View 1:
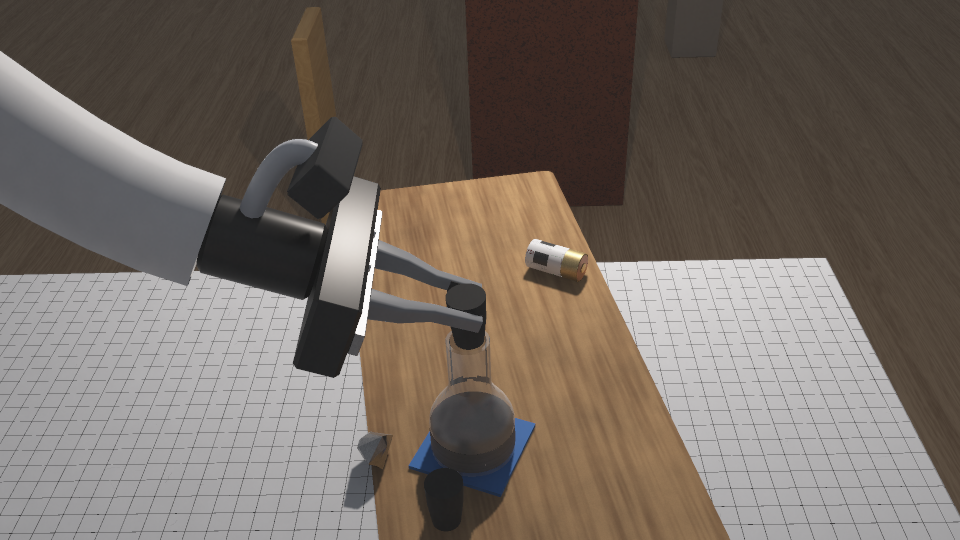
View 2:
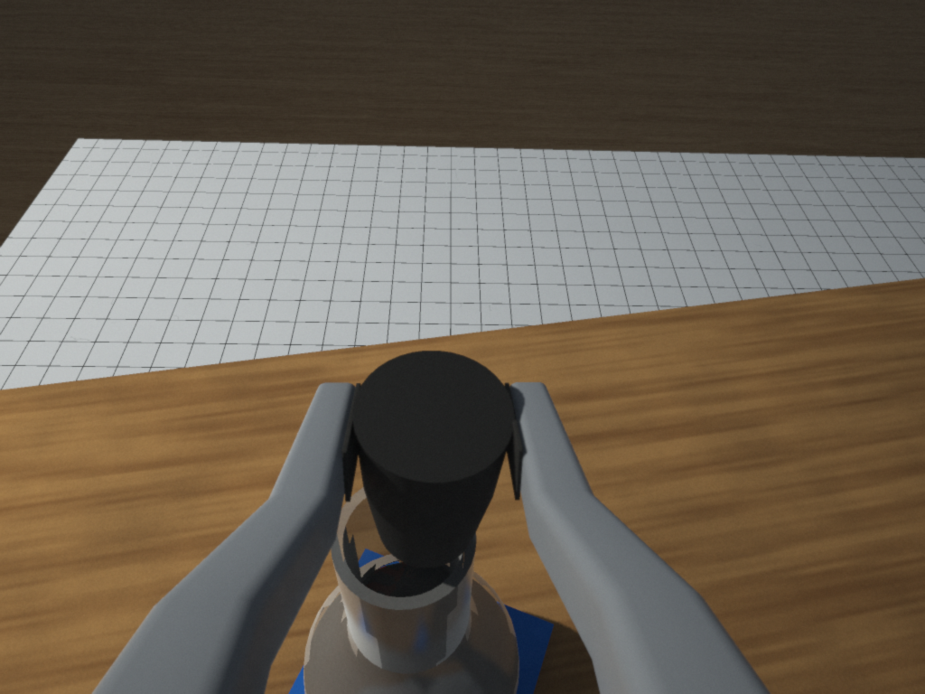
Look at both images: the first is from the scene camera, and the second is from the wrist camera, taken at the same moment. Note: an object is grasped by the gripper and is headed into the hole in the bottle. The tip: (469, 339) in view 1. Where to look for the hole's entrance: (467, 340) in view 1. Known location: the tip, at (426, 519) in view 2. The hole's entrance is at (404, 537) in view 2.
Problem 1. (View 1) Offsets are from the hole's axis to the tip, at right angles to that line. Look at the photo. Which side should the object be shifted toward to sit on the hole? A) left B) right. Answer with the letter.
A
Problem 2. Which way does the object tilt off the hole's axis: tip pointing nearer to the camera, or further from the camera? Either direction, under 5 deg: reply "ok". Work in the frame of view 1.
ok
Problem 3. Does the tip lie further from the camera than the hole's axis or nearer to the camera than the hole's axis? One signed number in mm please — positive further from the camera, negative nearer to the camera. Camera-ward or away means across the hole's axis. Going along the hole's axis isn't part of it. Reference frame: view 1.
-5
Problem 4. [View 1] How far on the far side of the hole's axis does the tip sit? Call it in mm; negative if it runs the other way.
-5
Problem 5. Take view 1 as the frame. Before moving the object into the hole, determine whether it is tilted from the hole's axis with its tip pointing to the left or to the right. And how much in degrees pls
1 deg right
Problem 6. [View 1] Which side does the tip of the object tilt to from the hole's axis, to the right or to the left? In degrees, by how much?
1 deg right
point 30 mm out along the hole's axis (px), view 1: (465, 303)
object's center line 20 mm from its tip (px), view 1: (467, 315)
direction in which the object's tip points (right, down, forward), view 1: [0.06, 0.78, 0.63]
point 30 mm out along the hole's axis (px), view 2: (398, 452)
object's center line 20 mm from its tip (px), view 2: (430, 465)
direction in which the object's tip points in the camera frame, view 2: [-0.07, 0.66, 0.75]
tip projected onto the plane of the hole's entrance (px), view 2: (426, 531)
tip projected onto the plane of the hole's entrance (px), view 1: (469, 344)
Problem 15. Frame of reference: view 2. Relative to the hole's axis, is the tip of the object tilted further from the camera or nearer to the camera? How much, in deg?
1 deg further
